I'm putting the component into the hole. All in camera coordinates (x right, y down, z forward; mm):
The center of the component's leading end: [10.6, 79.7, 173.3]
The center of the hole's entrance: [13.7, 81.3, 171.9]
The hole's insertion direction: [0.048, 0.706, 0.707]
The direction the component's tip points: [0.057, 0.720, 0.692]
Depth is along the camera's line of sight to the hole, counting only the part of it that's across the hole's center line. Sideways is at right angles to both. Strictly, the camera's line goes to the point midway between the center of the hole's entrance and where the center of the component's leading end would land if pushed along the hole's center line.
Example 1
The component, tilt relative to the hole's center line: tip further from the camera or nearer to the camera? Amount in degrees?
nearer, 1 degree
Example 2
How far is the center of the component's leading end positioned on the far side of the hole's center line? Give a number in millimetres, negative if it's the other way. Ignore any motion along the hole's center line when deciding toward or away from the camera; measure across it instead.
2.0
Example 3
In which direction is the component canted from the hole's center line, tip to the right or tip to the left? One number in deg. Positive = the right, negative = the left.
1
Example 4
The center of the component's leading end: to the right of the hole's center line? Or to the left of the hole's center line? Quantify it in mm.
left, 3.2 mm
